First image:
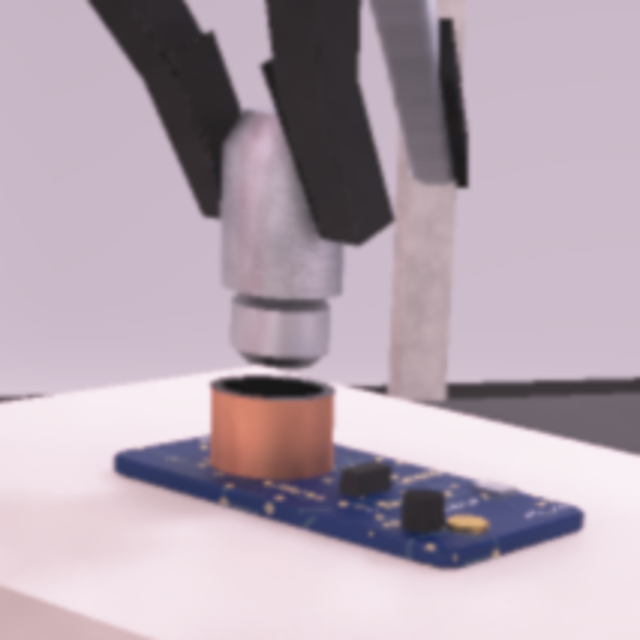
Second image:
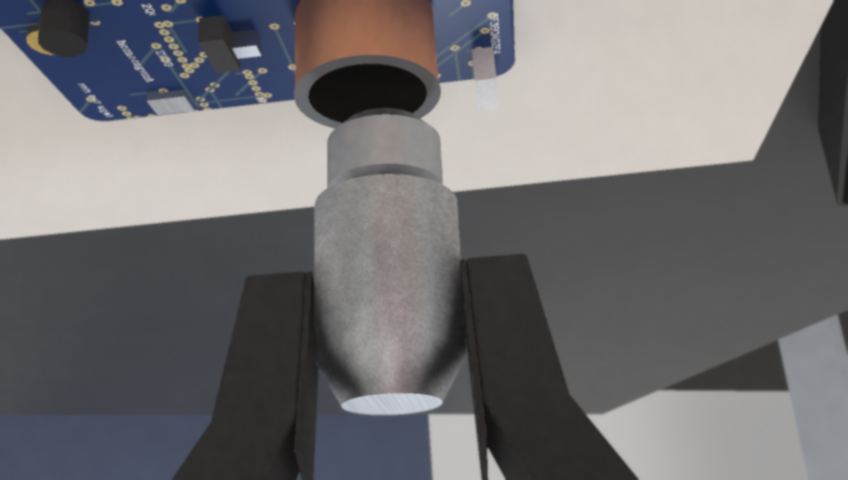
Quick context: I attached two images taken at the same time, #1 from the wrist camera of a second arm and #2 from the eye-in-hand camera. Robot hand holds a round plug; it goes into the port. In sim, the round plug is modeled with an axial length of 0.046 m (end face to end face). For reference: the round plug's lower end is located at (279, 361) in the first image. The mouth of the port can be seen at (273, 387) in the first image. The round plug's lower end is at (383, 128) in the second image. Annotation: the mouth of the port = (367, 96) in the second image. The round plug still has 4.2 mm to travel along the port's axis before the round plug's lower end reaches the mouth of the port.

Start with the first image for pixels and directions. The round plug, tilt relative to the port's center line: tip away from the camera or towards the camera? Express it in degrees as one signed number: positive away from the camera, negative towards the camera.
1

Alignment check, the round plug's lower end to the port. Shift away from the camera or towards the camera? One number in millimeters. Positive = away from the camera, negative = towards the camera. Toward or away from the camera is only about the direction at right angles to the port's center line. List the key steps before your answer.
The first image: tip at (279, 361), port at (273, 387)
The second image: tip at (383, 128), port at (367, 96)
Let g be the gap along the axis, d the offset away from the first image's camera, and s the offset to the right in the first image
s ≈ 1.1 mm
In the first image it looks 4.9 mm out along the axis: 0.98 g + 0.2 d = 4.9
In the second image it looks 2.3 mm across the axis (right is positive): 0.79 d - 0.62 s = 2.3
Solving: g = 4.2 mm, d = 3.8 mm
Answer: -3.8
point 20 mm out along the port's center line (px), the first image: (274, 281)
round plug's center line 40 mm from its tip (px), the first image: (285, 145)
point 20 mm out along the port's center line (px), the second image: (373, 208)
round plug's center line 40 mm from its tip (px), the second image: (390, 365)
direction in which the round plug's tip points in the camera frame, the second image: [-0.04, -0.93, 0.37]
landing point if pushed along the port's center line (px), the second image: (382, 105)
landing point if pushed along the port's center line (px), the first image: (279, 383)
